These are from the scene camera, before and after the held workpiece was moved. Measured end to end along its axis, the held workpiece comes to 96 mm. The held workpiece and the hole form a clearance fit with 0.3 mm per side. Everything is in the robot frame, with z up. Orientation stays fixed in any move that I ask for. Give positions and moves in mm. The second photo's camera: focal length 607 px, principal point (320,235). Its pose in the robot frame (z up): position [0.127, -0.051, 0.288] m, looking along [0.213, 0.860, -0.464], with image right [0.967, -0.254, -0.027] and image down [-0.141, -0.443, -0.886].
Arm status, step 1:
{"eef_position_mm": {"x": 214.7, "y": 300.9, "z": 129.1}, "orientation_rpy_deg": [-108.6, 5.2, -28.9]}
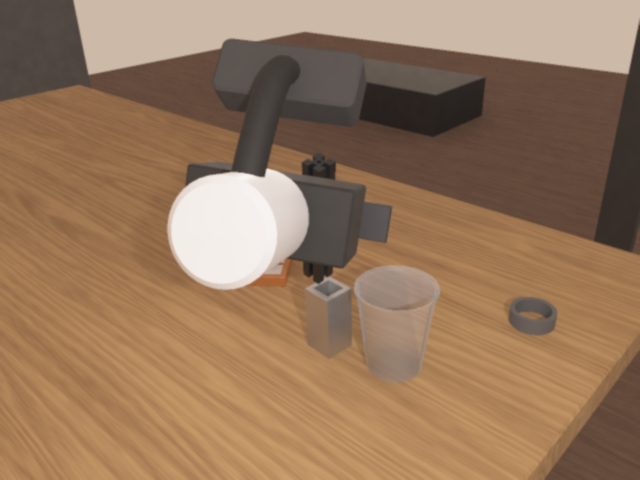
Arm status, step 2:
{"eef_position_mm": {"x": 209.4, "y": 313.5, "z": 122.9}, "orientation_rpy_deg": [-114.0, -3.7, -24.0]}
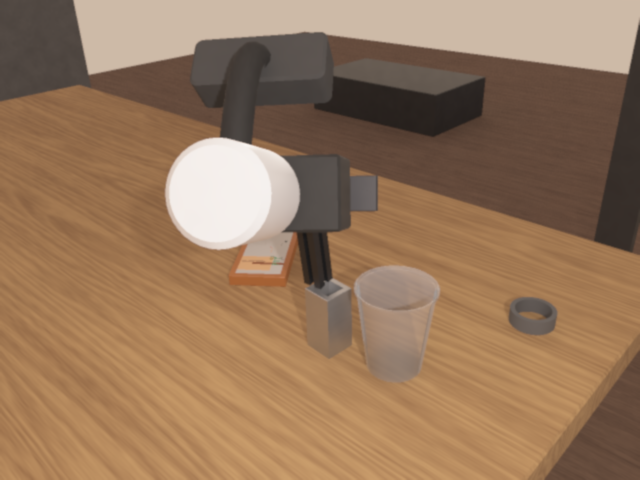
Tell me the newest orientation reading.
[-114.0, -3.7, -24.0]
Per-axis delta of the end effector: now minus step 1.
{"x": -5.3, "y": 12.6, "z": -6.2}
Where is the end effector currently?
{"x": 209.4, "y": 313.5, "z": 122.9}
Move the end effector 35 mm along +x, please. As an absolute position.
{"x": 244.4, "y": 313.5, "z": 122.9}
